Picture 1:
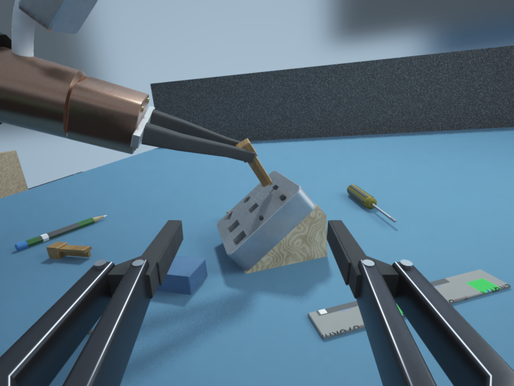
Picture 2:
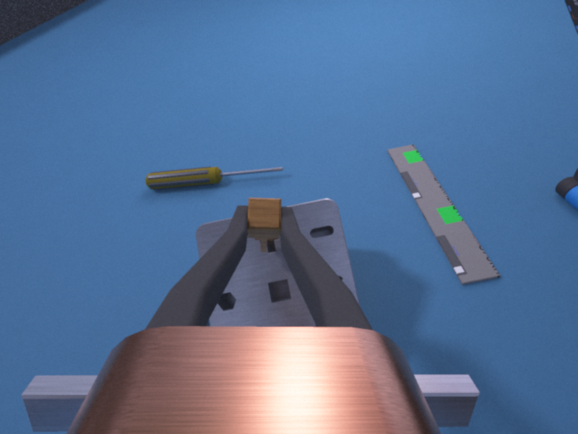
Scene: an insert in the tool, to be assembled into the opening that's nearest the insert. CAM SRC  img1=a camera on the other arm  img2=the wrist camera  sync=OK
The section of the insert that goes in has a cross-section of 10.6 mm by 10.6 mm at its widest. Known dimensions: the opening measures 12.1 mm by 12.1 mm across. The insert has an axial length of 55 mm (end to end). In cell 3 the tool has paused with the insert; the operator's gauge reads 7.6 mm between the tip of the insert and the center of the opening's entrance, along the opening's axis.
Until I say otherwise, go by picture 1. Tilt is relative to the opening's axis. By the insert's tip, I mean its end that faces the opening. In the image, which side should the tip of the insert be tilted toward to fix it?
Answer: Right

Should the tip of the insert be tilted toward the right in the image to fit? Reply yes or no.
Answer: yes

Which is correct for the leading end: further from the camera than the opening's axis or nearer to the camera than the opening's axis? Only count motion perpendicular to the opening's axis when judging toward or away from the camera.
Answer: further

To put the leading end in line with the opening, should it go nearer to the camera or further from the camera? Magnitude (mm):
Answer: nearer, 3.2 mm

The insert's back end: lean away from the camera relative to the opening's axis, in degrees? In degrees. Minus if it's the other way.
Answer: -8

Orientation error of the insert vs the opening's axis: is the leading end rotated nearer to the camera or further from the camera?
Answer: further

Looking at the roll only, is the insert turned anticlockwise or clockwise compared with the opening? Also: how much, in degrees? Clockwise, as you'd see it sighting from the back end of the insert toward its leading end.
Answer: clockwise, 12 degrees

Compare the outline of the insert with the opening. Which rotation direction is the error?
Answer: Clockwise
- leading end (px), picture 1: (267, 184)
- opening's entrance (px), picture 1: (273, 189)
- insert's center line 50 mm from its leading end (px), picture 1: (244, 147)
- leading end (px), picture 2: (263, 243)
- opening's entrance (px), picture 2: (270, 242)
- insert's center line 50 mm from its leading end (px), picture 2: (264, 216)
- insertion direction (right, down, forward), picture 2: [0.05, 0.15, 0.99]
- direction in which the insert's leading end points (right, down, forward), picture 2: [-0.07, 0.31, 0.95]
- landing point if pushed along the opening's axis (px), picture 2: (265, 244)
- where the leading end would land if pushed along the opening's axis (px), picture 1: (271, 189)

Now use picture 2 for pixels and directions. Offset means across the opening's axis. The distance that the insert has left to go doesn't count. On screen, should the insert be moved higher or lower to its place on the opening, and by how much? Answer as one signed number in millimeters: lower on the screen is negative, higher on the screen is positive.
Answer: +1.0 mm

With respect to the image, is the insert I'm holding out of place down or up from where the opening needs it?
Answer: down
